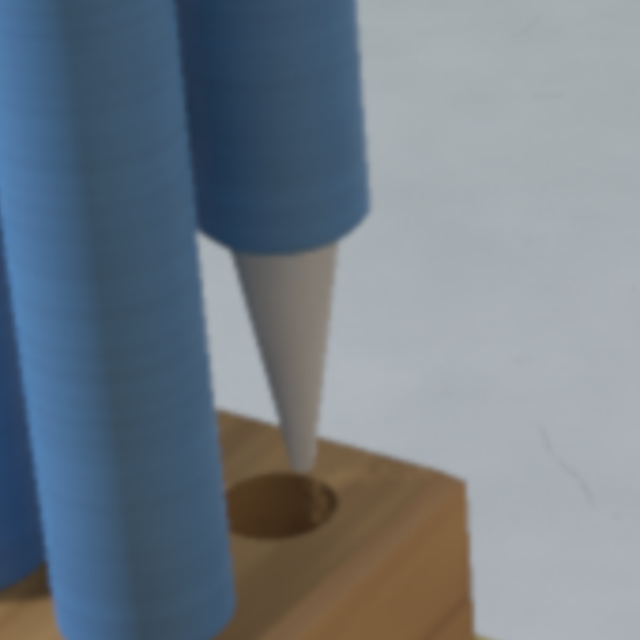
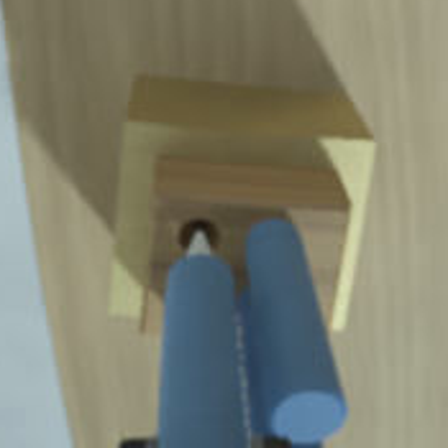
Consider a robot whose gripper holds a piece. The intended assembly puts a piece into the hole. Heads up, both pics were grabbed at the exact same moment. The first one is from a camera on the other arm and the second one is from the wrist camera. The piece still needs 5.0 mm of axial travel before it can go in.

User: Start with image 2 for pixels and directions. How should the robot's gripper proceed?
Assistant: Move the piece 3 mm away from the camera. Then guide it straight in.
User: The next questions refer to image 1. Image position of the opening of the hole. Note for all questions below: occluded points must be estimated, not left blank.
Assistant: (276, 505)
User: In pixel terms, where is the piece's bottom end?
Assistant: (302, 465)
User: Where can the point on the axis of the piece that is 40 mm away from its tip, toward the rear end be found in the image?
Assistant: (267, 54)
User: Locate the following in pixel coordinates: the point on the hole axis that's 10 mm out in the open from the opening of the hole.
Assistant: (267, 410)
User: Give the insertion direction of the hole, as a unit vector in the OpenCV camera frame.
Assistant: [0.09, 0.91, 0.41]
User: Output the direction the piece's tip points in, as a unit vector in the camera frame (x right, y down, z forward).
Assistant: [0.09, 0.91, 0.42]
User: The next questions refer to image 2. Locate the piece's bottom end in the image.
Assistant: (199, 234)
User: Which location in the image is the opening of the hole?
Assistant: (199, 236)
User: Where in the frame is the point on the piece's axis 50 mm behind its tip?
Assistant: (201, 336)
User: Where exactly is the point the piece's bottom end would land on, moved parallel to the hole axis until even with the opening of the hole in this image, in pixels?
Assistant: (199, 226)
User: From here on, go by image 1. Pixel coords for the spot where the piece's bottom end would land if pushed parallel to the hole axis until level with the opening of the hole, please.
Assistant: (307, 512)
